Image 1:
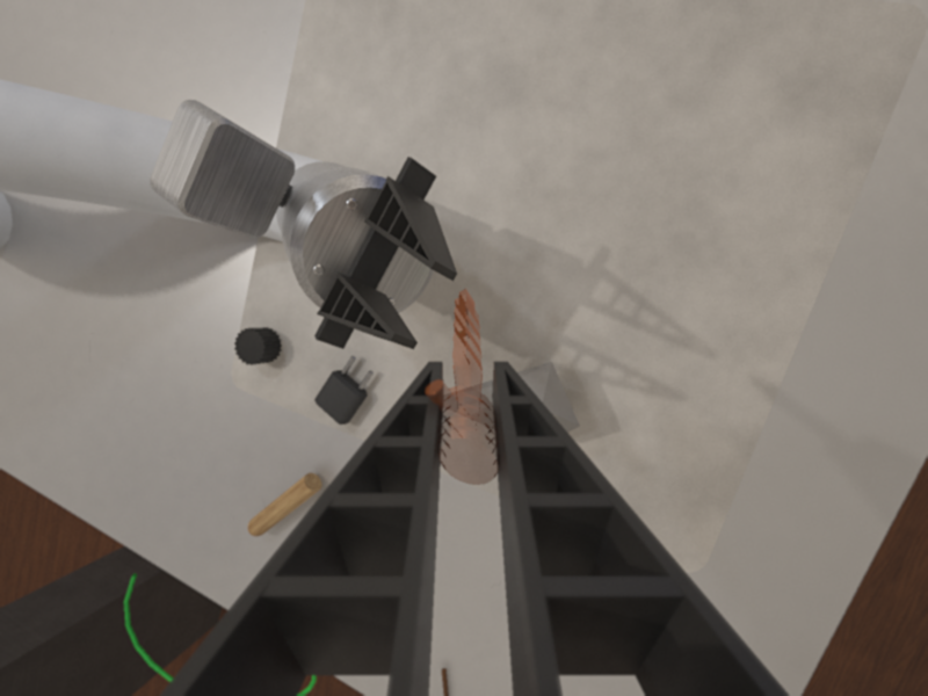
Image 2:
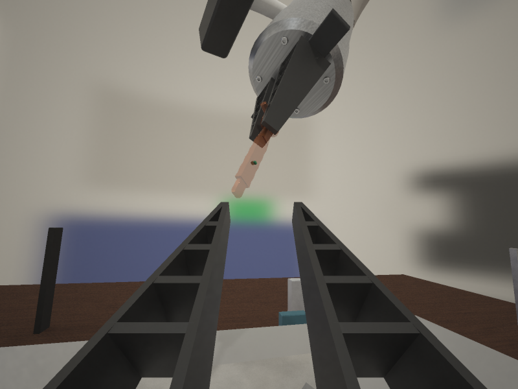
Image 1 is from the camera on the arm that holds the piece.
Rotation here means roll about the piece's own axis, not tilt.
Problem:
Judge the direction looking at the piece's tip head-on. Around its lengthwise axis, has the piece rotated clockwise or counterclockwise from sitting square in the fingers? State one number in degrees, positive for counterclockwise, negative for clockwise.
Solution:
-30

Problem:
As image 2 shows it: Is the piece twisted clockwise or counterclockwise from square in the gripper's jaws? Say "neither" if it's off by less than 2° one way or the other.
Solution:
clockwise

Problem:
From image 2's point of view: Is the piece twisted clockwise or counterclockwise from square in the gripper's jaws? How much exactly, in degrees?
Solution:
30° clockwise

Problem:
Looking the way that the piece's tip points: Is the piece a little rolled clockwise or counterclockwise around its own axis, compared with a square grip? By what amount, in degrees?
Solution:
30° counterclockwise
